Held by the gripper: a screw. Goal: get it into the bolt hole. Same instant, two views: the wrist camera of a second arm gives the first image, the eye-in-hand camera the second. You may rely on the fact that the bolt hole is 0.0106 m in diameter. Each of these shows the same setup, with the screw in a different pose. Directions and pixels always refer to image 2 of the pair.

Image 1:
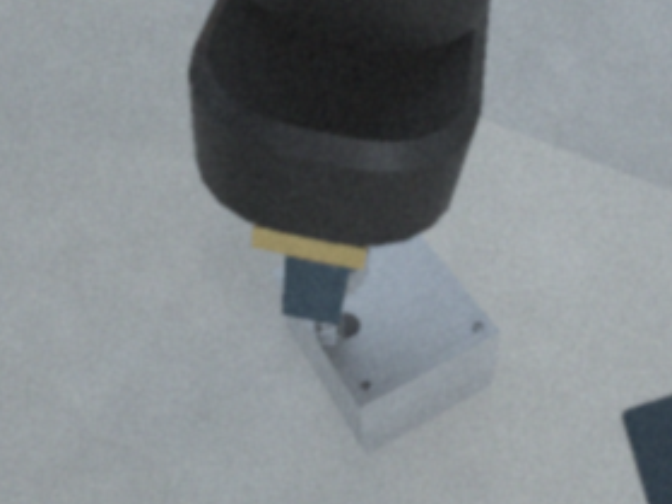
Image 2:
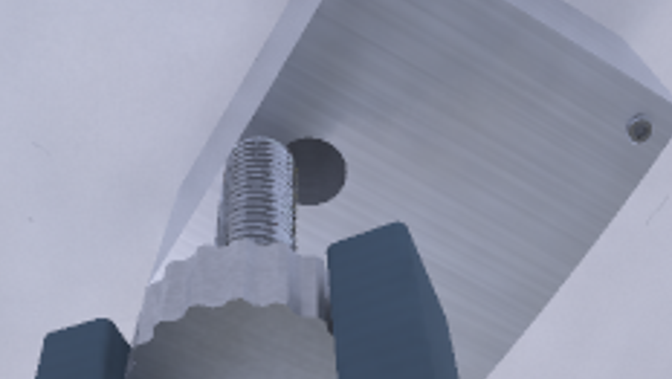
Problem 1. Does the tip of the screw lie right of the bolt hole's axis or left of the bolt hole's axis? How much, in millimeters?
left, 7 mm

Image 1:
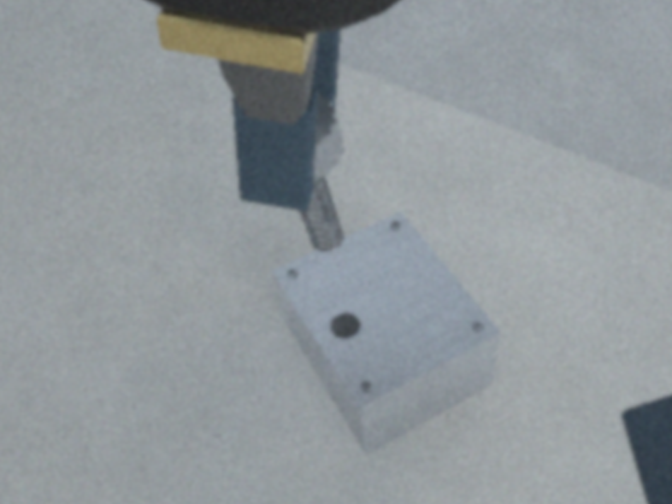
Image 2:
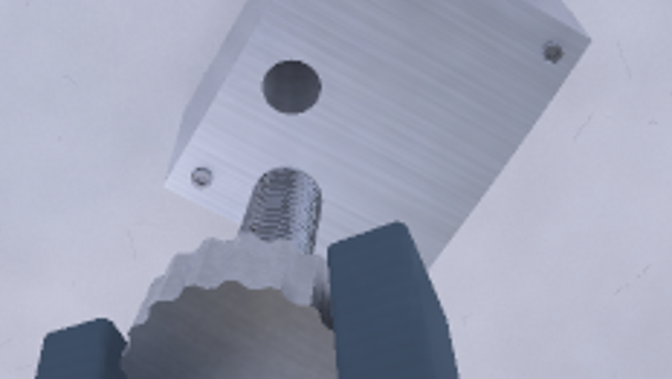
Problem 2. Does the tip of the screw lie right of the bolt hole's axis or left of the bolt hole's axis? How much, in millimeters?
0 mm
